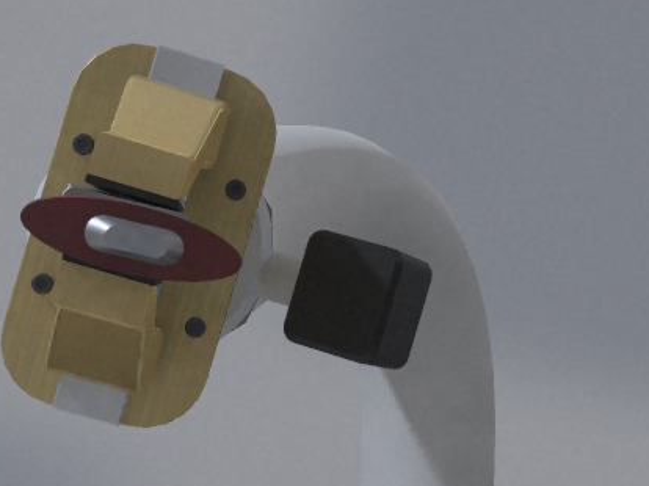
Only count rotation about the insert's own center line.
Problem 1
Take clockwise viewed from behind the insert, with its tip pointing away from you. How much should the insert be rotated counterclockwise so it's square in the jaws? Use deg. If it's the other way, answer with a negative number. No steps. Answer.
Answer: 3

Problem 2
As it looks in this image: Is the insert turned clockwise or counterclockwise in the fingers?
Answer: counterclockwise

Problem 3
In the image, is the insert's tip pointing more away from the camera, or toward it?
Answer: toward
